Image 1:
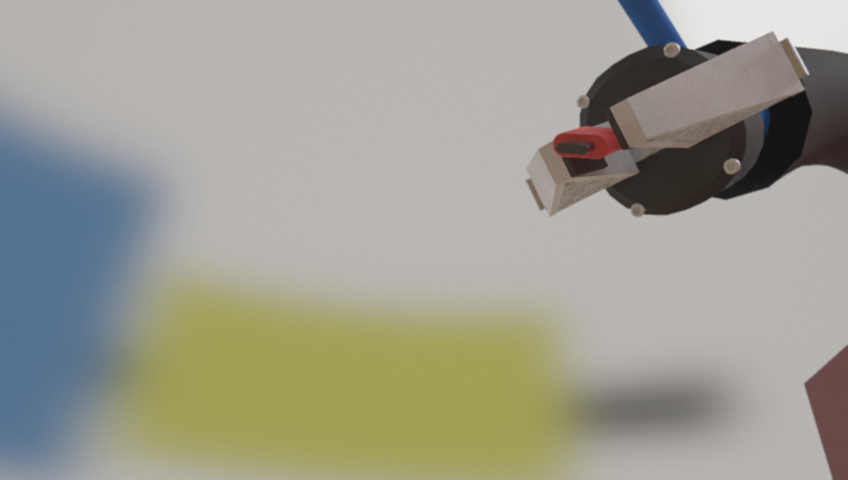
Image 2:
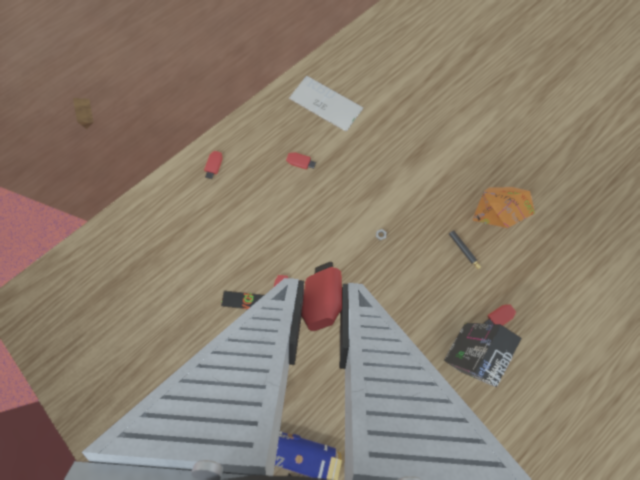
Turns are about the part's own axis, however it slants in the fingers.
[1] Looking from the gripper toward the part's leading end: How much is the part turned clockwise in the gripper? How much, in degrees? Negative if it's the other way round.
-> -31
